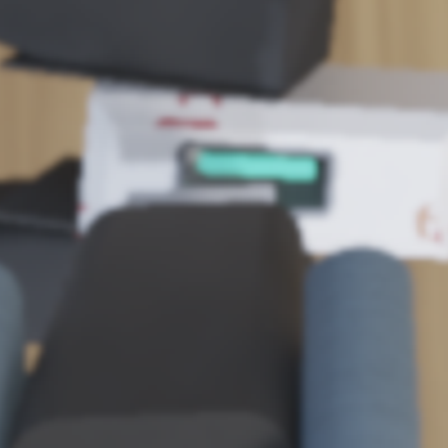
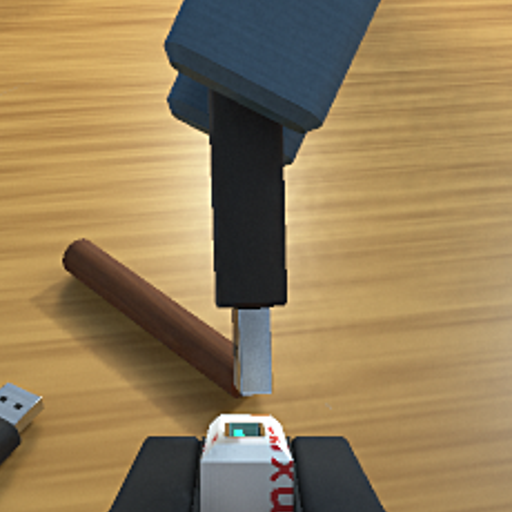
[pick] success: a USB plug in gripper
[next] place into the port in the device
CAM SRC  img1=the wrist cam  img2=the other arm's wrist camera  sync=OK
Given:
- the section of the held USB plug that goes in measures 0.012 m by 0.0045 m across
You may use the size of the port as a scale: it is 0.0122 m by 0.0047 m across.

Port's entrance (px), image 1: (255, 179)
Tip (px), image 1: (201, 215)
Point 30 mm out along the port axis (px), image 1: (241, 311)
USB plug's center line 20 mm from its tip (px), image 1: (186, 296)
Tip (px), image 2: (252, 389)
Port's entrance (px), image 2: (244, 429)
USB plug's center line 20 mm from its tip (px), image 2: (248, 251)
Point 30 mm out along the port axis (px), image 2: (244, 229)
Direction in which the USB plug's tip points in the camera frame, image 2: [0.03, 0.99, 0.10]
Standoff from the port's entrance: 6.5 mm
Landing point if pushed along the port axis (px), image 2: (252, 434)
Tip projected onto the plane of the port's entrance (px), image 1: (206, 190)

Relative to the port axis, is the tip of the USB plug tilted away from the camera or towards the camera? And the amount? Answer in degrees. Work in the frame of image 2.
0°

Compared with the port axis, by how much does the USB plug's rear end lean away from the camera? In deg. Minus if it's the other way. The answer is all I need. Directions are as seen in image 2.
0

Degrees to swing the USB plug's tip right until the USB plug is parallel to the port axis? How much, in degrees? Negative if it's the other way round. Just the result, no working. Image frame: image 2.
-2

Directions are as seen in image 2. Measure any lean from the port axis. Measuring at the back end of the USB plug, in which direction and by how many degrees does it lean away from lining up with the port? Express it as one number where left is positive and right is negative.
+2°

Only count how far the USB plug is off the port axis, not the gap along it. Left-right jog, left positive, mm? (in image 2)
1.2 mm

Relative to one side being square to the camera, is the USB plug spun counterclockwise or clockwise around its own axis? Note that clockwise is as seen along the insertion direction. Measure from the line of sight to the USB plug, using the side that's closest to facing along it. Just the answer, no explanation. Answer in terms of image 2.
Counterclockwise

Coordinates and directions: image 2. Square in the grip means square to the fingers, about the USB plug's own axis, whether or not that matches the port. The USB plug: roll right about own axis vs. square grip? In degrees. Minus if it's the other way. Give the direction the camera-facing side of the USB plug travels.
0

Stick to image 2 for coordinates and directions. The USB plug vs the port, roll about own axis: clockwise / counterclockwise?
Counterclockwise

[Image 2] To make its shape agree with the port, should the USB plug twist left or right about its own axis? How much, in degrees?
5° left

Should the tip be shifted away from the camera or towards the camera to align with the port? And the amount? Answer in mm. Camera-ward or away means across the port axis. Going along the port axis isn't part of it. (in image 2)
4.0 mm away

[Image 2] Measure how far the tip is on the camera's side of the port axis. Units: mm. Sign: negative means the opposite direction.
4.0

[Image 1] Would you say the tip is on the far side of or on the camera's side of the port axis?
Far side

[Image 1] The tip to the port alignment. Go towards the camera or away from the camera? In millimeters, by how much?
1.3 mm towards
